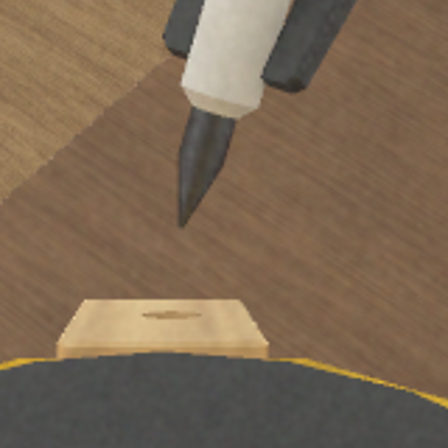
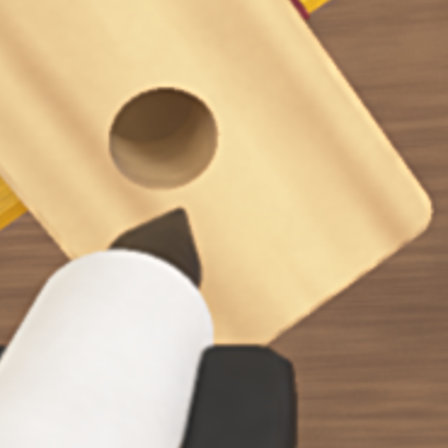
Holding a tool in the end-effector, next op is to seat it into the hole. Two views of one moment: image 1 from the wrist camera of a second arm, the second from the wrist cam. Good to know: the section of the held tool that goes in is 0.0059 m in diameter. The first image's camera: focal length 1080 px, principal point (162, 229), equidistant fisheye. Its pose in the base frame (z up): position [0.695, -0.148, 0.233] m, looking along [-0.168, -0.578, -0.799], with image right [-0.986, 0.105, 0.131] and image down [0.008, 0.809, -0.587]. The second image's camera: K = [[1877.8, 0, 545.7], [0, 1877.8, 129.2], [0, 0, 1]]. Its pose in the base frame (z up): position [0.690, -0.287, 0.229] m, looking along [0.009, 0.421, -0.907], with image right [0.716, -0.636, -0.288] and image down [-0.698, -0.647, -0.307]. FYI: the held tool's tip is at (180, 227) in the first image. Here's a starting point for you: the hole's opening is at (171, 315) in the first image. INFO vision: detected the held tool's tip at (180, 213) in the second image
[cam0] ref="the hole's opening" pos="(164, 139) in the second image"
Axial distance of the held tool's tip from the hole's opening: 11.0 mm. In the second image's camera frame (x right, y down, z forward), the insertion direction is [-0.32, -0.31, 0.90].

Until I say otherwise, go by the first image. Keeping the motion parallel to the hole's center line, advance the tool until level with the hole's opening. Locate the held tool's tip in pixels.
(180, 314)
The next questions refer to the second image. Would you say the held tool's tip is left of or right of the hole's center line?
left
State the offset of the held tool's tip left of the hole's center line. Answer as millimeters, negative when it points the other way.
0.9
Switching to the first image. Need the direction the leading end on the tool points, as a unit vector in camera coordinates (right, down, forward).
[-0.28, 0.94, 0.20]
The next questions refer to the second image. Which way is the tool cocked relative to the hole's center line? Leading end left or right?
right
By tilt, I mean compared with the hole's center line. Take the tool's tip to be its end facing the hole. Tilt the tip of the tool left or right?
Left
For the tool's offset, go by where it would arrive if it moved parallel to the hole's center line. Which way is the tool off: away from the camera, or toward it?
away
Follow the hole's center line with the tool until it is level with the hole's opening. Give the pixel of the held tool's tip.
(157, 157)
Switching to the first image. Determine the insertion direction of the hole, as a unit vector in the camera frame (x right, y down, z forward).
[0.00, 1.00, 0.05]
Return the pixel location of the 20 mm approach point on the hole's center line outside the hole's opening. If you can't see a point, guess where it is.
(171, 154)
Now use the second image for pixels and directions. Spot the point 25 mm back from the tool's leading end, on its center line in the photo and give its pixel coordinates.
(90, 402)
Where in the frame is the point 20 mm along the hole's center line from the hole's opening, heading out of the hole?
(209, 246)
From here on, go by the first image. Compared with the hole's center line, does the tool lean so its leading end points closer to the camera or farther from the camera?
farther
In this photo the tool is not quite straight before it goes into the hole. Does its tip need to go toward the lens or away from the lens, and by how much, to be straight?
Toward the lens, 9°
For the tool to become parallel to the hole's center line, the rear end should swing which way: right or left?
left
